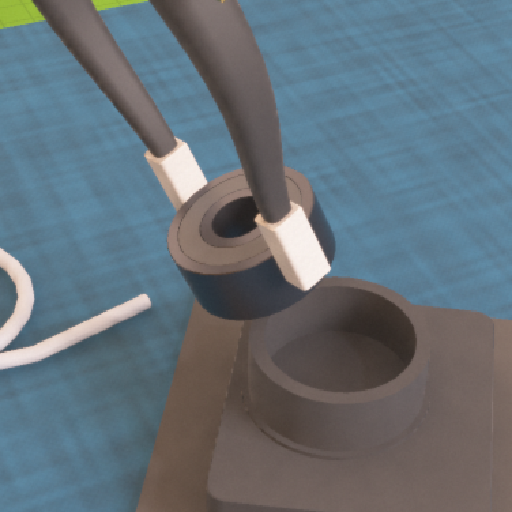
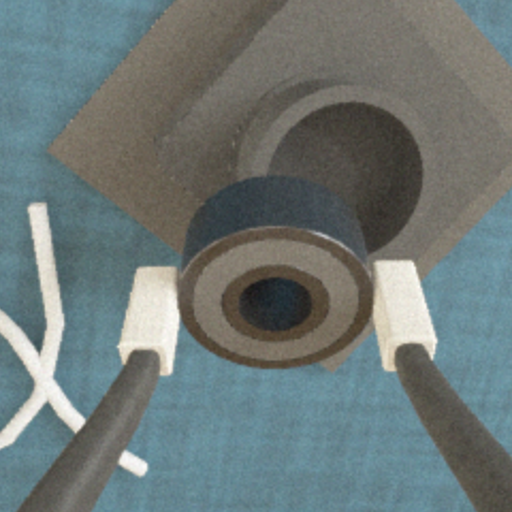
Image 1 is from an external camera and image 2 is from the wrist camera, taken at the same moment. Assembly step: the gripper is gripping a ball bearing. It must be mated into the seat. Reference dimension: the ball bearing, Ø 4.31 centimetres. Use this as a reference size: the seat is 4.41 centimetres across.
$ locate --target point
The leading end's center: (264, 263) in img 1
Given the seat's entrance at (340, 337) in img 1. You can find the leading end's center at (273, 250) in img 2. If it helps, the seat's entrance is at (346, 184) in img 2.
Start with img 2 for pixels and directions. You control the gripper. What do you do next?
Tilt the ball bearing's tail end 11° right and 19° up in the image, pivoting on its leading end. Move the ball bearing 23.3 mm right and 10.9 mm up in the image. Then guide it straight in.

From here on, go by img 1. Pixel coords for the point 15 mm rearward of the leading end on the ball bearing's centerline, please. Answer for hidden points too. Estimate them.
(244, 226)

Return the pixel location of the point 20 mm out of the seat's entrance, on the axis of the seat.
(344, 285)

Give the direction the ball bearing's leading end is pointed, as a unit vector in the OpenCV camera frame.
[0.27, 0.67, 0.69]

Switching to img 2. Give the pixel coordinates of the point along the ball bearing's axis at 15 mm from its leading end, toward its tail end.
(275, 293)

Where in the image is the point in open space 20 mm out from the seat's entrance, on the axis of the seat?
(372, 205)

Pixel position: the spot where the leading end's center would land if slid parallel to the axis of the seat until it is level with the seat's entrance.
(260, 228)

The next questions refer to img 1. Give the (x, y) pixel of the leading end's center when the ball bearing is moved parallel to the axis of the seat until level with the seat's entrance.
(263, 306)

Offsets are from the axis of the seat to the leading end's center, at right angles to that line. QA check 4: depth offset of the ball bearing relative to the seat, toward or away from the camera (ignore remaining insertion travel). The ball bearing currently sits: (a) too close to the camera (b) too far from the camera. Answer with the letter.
b

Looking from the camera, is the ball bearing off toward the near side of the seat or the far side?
Far side
